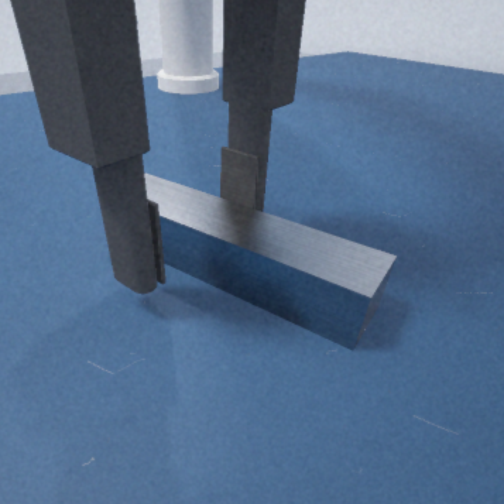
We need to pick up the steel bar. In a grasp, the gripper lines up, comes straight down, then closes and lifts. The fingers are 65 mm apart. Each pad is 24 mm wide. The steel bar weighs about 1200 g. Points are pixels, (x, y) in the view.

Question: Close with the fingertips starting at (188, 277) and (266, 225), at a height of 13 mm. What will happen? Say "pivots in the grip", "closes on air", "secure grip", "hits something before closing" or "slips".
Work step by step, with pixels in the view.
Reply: Way in: clear.
The fingers overlap it by 17 mm from their tips.
Width at the pads: 36 mm
Once gripped, the pads press on it about 5° from head-on.
Weight: about 1200 g
Center of mass: (230, 246), 1 mm horizontally from the middle of where it's gripped
The pads can hold that.
Answer: secure grip
